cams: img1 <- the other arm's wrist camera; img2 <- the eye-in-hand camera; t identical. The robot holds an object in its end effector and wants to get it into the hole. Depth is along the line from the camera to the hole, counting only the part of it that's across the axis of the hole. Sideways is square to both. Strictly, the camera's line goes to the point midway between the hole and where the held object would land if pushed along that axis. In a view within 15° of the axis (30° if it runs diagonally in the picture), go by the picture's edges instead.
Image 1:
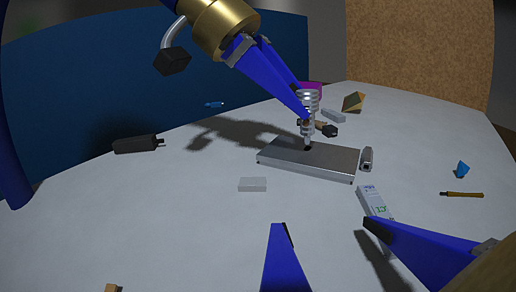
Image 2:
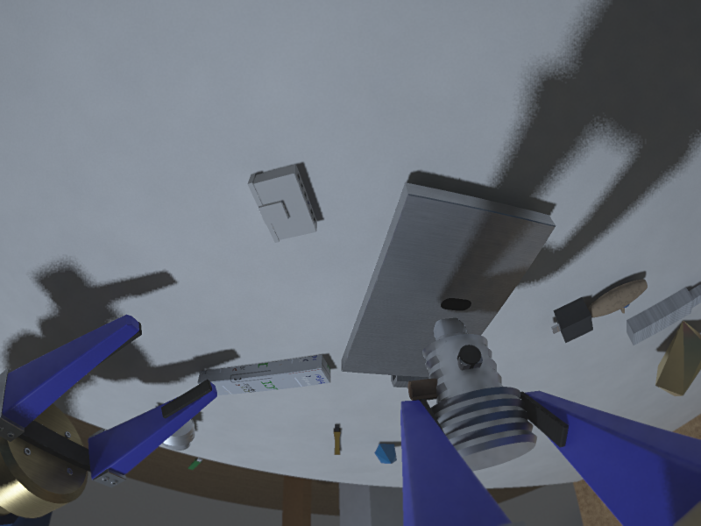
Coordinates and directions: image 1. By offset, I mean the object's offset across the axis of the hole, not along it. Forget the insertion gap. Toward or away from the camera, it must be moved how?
Away from the camera

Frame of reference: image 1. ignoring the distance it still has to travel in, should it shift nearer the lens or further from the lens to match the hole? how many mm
further from the lens, 6.7 mm

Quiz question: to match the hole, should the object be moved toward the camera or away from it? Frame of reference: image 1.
Away from it

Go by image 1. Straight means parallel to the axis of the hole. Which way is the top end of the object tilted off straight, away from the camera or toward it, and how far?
Away from the camera, 4 degrees

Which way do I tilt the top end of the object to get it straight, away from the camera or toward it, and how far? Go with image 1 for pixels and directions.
Toward the camera, 4 degrees

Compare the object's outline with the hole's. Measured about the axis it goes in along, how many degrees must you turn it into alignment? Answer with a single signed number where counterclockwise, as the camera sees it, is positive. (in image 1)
-12 degrees
